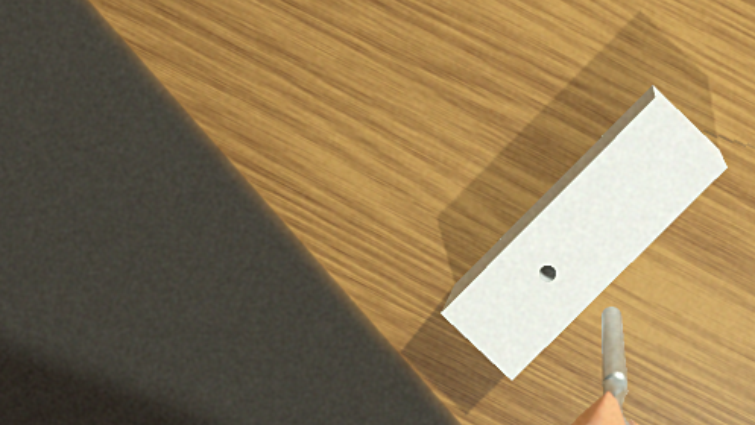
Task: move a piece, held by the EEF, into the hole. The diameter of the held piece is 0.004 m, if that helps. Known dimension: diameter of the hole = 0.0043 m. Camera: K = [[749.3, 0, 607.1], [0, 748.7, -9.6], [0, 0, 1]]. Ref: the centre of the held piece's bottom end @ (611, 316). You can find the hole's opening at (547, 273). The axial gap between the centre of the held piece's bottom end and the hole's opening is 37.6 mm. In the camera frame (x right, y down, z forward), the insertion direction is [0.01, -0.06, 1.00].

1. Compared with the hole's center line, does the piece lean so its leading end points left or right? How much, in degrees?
left, 1 deg

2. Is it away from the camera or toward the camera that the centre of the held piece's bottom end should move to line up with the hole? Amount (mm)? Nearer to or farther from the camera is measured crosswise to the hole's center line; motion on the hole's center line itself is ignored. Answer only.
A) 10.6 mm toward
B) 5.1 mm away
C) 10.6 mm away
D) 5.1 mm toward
C

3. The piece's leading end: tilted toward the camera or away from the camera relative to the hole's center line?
away

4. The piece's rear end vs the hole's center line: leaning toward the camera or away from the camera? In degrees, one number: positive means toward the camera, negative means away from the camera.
5

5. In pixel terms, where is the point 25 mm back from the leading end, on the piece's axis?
(615, 382)

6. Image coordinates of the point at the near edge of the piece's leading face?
(612, 305)

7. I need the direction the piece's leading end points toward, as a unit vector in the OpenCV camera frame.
[-0.02, 0.01, 1.00]

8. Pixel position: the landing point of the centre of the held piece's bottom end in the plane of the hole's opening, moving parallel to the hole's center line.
(612, 239)
